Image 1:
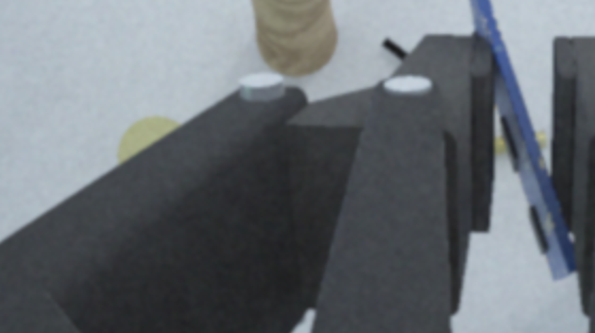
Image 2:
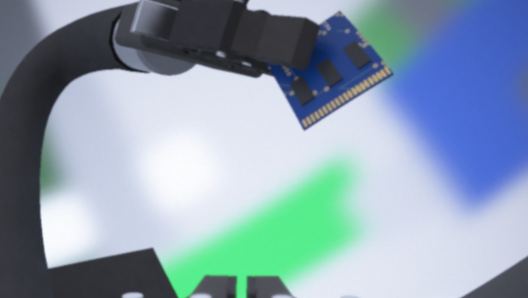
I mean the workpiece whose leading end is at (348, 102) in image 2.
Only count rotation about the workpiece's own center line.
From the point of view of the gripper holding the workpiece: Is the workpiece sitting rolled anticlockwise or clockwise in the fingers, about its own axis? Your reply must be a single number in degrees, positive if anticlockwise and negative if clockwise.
19
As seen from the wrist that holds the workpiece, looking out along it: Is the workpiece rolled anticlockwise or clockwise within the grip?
anticlockwise
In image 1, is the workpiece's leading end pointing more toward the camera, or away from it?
away
